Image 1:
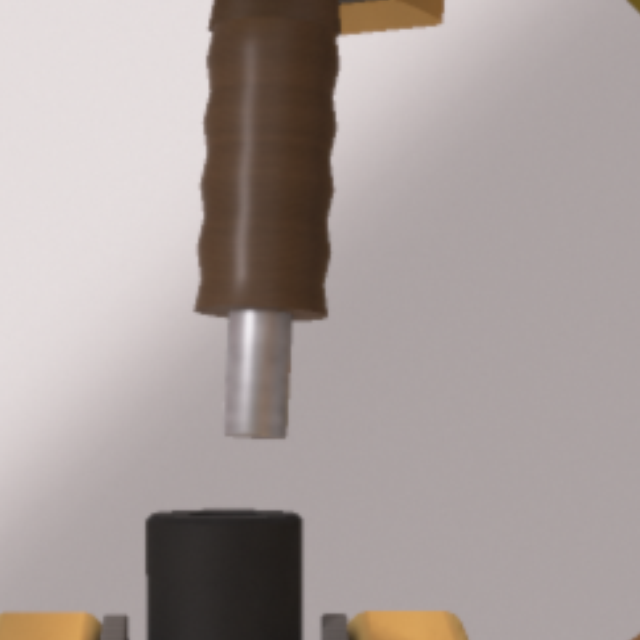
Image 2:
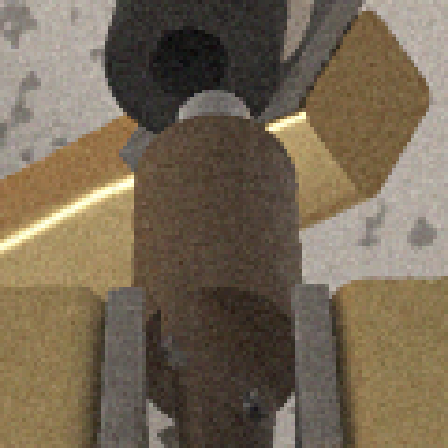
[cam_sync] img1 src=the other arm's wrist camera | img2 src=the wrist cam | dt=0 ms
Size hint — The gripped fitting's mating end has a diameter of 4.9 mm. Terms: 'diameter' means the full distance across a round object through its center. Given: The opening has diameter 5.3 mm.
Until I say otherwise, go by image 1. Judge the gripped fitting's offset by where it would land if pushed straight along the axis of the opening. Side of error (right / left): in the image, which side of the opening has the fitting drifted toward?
Right
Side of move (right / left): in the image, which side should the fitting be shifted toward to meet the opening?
Left
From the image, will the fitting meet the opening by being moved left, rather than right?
Yes
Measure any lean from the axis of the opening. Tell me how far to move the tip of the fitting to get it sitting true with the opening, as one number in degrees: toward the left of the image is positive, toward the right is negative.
-3.0°
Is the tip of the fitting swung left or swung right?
It's swung left.
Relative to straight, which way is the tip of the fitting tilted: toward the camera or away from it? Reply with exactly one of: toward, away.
toward
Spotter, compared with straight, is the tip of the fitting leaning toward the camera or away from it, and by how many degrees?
Toward the camera, 4.5°
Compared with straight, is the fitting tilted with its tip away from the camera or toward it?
It's tilted with its tip toward the camera.
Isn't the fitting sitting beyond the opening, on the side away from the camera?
Yes
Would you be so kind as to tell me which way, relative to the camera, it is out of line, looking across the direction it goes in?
Away from the camera
